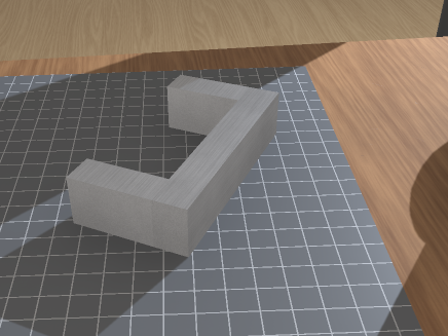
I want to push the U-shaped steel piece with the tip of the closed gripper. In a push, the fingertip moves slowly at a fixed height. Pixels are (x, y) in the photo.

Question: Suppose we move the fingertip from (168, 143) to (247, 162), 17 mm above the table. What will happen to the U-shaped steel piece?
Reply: It slides along with almost no turn.

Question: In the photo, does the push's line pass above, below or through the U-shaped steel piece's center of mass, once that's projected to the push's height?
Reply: Through it

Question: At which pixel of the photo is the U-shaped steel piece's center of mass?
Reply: (199, 156)
